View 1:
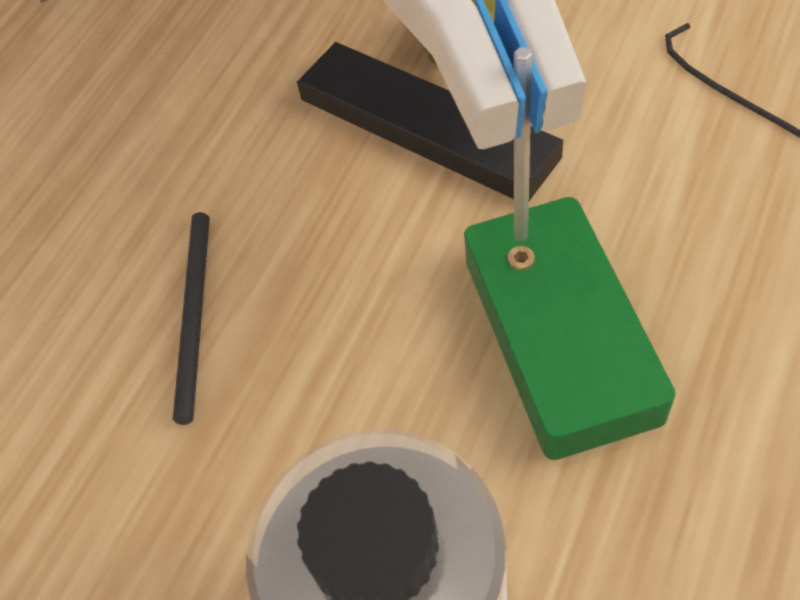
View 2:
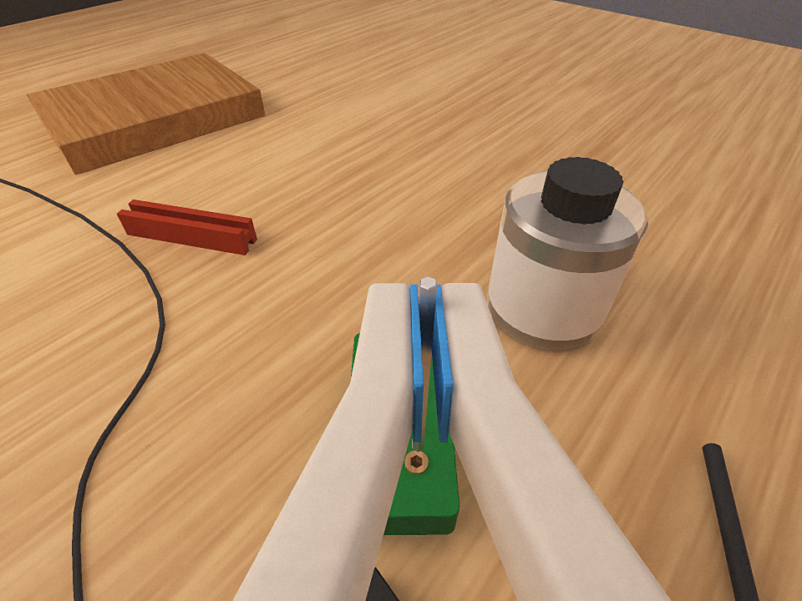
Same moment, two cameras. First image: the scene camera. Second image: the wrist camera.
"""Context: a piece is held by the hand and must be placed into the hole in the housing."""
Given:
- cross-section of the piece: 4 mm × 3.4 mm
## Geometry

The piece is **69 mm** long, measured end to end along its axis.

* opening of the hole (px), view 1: (521, 257)
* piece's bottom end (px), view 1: (520, 236)
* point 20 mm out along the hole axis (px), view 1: (521, 215)
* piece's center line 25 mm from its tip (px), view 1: (521, 180)
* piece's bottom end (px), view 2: (417, 446)
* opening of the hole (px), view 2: (416, 461)
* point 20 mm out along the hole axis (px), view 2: (418, 430)
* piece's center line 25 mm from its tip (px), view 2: (420, 401)
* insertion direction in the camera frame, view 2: [0.00, 0.70, 0.72]
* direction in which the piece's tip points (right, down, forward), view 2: [0.00, 0.70, 0.72]
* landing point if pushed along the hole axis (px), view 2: (417, 461)
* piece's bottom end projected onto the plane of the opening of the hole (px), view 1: (520, 257)
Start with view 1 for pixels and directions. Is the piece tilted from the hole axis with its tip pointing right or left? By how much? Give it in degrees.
0°
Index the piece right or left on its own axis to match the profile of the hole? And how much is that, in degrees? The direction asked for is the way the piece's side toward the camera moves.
0°
